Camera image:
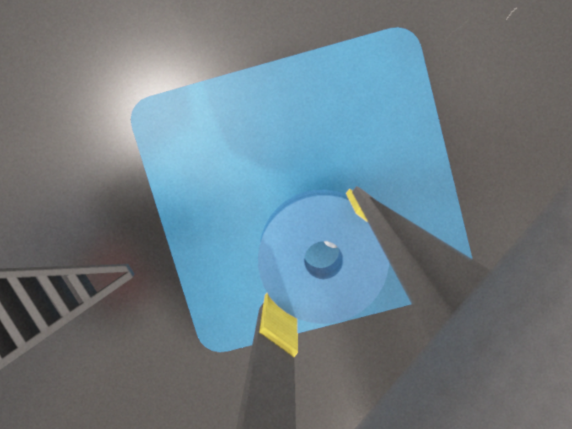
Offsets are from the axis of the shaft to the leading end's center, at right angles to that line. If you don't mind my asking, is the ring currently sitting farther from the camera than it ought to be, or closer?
farther
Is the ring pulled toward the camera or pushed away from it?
pushed
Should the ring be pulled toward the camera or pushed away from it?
pulled
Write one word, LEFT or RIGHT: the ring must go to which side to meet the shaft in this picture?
RIGHT
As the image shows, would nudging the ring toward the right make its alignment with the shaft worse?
No
